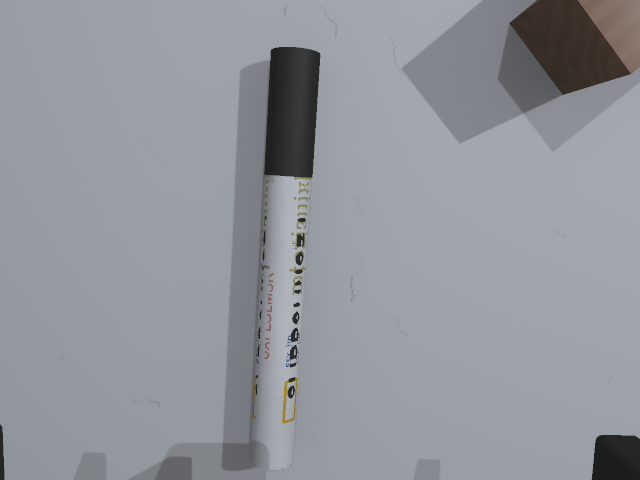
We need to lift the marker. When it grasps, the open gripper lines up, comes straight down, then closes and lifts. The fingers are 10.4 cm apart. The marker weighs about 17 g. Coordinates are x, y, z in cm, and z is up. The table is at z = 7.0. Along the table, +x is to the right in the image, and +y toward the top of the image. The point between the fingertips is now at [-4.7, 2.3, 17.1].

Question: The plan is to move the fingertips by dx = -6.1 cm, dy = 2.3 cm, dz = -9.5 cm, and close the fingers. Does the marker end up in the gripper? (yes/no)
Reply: no

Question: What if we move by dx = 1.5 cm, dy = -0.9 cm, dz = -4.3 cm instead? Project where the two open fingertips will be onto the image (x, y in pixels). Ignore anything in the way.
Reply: [161, 408] and [563, 417]
